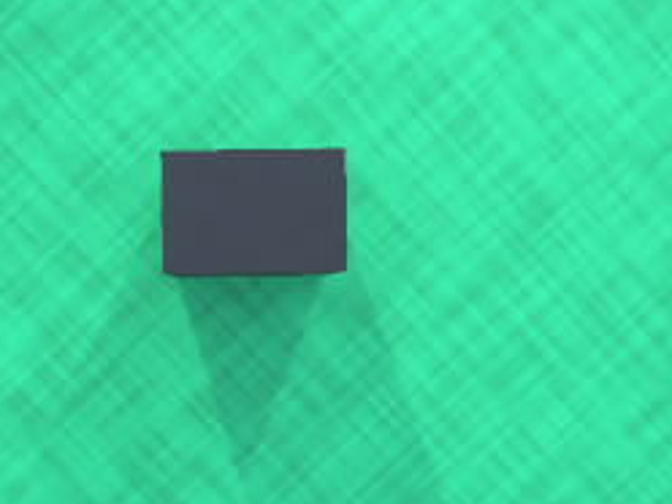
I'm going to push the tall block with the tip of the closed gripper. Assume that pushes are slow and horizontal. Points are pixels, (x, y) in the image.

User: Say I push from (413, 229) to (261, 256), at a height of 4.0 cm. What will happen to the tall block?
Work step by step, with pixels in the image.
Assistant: In the image, it goes mostly left.
The center of mass is at (251, 219).
The push's line passes below the center of mass.
Pushing left, below the center of mass, turns it clockwise.
Answer: It slides, and turns clockwise by about 35° (seen from above).
